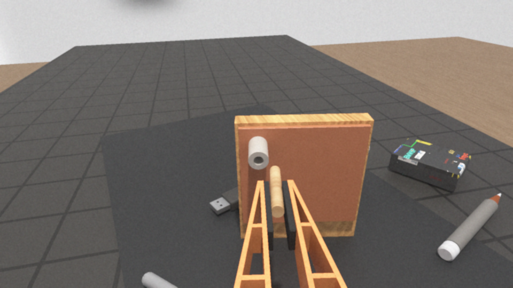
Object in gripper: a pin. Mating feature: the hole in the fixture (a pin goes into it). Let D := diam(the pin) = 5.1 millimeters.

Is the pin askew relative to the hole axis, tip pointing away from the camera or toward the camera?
Away
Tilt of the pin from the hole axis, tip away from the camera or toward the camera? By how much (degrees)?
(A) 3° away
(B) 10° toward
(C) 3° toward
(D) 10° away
D
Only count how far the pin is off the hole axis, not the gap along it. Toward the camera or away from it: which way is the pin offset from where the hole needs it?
Toward
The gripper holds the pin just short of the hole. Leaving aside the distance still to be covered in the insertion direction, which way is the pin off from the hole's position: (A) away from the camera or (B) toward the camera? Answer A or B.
B
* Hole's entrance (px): (258, 160)
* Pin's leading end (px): (274, 170)
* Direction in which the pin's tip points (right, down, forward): [0.03, -0.31, 0.95]
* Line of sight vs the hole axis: 31°
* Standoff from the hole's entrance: 12.7 mm
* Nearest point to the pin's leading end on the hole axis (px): (259, 173)
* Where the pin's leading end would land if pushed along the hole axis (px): (273, 157)
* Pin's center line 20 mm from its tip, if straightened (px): (277, 195)
